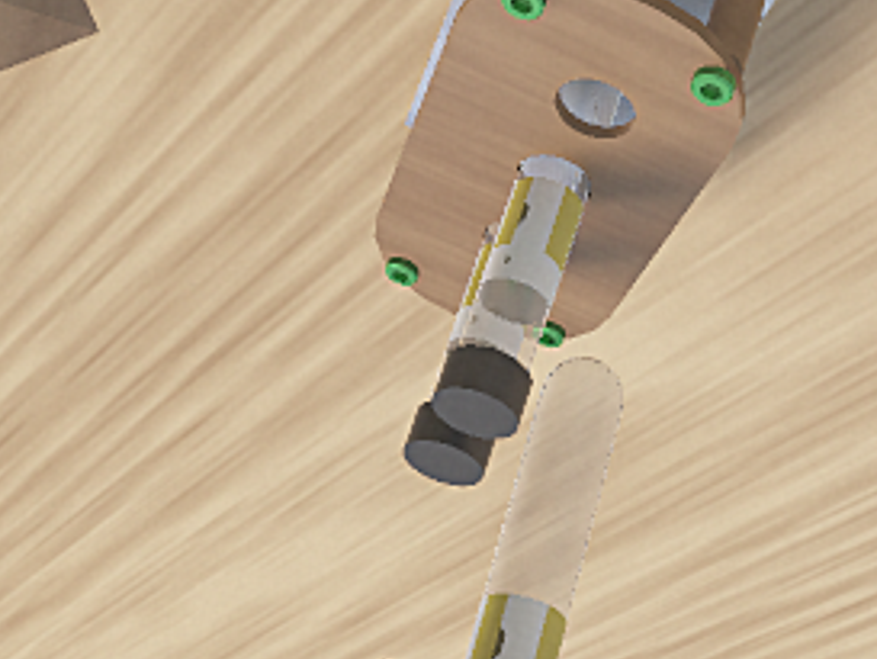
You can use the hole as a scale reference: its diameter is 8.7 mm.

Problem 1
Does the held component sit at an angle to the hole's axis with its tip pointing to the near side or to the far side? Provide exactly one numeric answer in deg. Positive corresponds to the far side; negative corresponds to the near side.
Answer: -1
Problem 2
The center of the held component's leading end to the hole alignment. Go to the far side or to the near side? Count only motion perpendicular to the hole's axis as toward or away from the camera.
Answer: far side
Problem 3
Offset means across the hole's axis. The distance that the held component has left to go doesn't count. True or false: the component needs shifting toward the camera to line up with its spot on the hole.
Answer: False
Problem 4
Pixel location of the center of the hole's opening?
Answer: (594, 109)
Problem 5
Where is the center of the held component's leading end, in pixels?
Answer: (591, 364)
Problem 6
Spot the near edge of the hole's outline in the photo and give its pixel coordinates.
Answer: (603, 82)
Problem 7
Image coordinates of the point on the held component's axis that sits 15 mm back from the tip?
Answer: (554, 500)
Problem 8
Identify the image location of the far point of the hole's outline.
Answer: (587, 135)
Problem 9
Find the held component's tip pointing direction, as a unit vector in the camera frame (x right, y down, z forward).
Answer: [0.26, -0.92, 0.29]
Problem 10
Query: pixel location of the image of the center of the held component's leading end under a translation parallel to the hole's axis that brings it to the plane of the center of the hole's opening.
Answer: (670, 118)
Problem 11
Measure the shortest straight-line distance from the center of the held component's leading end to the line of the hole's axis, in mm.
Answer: 8.1
